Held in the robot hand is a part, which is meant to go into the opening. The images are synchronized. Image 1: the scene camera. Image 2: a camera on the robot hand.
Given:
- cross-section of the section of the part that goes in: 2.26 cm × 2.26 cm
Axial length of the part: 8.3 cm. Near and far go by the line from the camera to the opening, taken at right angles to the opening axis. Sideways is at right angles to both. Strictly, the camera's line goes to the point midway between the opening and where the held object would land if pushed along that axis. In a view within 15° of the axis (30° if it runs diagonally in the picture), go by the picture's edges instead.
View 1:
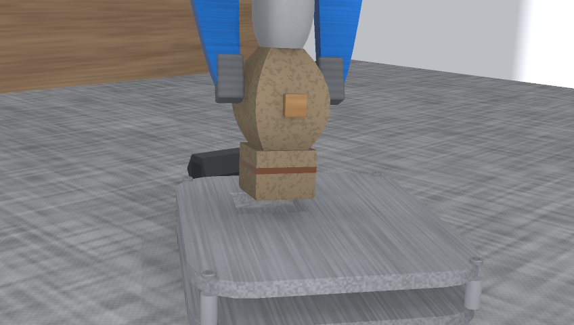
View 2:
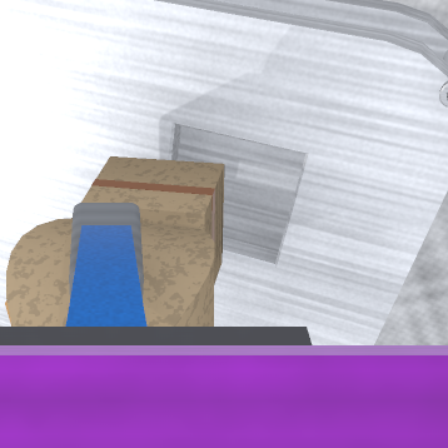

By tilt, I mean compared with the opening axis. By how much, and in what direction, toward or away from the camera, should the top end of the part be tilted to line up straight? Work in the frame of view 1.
5° toward the camera
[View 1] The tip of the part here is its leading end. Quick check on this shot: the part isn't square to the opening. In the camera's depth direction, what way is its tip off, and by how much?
Toward the camera, 5°
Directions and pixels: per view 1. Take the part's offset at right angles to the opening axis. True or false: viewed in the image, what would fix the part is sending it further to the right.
False
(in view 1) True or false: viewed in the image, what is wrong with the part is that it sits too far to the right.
True
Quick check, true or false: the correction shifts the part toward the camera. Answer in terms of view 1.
False
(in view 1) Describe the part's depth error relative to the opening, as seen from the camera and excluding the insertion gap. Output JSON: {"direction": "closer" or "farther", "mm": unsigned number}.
{"direction": "closer", "mm": 9.7}
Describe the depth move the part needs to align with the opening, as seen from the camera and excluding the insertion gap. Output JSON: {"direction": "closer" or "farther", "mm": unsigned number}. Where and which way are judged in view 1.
{"direction": "farther", "mm": 9.7}
